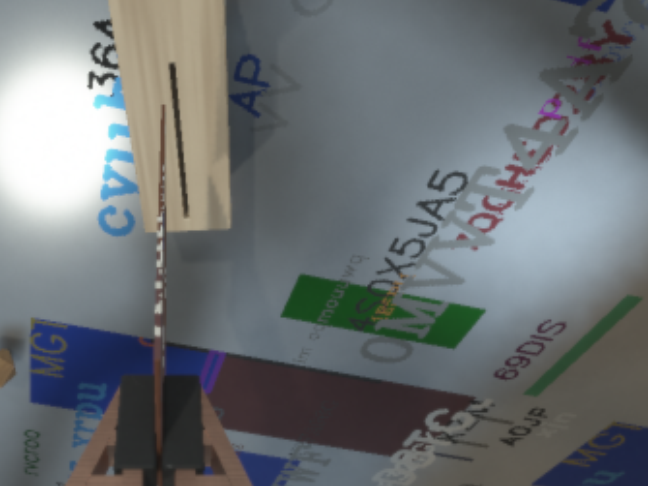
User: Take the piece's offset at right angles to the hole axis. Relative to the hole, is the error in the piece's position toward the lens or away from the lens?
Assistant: Toward the lens
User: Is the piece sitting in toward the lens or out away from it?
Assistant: in
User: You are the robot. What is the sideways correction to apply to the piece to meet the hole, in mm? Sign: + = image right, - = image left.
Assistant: +3.1 mm
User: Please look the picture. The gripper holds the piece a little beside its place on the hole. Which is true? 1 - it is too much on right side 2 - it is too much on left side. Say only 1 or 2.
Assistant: 2
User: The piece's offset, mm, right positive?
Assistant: -3.1 mm
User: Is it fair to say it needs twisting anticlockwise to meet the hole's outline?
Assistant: Yes
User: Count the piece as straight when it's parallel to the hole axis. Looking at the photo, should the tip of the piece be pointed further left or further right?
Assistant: It should be pointed further right.
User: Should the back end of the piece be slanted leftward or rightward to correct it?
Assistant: It should be slanted leftward.
